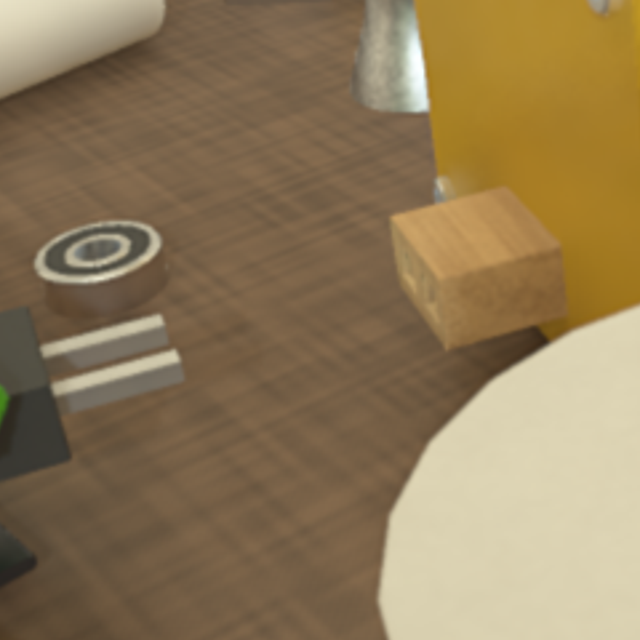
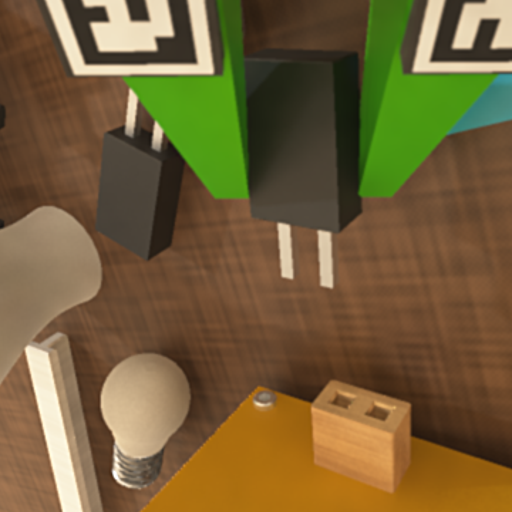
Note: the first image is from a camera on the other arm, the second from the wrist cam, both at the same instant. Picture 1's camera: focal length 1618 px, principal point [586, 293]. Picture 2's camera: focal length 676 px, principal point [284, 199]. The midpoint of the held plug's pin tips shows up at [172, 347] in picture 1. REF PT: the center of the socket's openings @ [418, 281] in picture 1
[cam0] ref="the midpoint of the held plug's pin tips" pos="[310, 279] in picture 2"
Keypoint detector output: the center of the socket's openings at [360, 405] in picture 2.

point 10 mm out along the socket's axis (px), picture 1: [333, 305]
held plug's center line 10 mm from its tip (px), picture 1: [73, 374]
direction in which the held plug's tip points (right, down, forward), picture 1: [0.91, -0.26, 0.32]
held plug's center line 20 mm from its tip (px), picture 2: [304, 175]
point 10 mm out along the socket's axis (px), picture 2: [359, 362]
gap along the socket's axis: 28.6 mm
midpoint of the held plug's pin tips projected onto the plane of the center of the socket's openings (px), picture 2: [316, 408]
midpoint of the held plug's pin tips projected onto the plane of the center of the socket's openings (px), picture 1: [434, 274]
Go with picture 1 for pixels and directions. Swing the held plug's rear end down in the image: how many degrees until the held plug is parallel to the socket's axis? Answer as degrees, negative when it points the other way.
0
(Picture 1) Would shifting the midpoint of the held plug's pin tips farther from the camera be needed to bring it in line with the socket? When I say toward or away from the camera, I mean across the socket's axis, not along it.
yes
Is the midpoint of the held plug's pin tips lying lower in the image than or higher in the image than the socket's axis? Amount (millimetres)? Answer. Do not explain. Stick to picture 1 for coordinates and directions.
0.3 mm higher
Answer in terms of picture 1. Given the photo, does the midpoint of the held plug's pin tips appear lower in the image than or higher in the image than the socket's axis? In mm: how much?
0.3 mm higher
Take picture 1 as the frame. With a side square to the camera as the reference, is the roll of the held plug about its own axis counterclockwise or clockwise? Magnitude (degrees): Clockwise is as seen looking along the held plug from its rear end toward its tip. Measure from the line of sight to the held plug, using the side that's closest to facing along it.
30° clockwise
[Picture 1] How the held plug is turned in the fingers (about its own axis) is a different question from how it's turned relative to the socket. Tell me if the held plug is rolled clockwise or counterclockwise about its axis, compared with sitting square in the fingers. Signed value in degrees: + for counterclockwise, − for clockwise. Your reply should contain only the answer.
-31
